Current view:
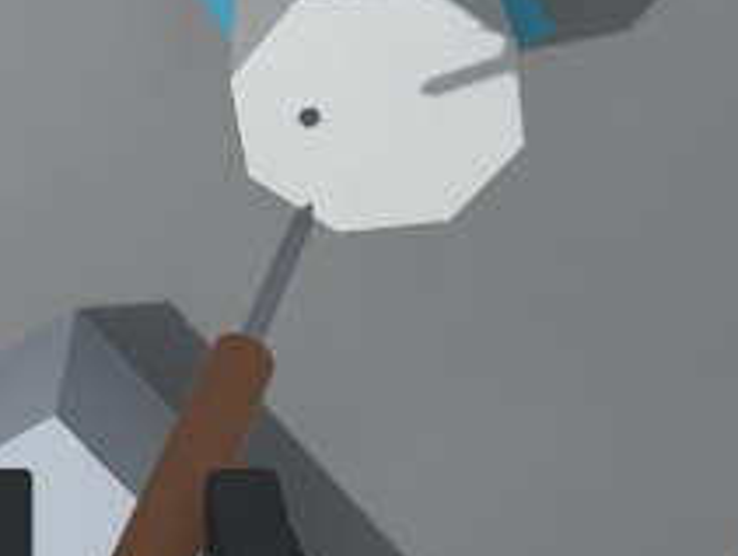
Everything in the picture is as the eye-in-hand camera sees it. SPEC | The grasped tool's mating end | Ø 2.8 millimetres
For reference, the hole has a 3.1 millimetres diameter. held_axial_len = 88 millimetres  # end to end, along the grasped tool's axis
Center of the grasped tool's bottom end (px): (310, 203)
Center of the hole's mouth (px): (310, 118)
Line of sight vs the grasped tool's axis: 35.6 degrees
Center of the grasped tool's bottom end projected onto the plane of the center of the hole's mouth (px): (306, 118)
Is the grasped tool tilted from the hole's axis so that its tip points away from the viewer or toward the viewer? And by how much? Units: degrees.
0.4 degrees toward
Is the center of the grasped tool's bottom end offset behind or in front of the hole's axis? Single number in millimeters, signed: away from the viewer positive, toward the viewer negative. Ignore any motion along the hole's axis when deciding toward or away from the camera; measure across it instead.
0.0
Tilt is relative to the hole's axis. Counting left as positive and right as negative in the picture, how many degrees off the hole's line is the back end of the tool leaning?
14.7°
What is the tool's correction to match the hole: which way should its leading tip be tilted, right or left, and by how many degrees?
Left, 14.7 degrees
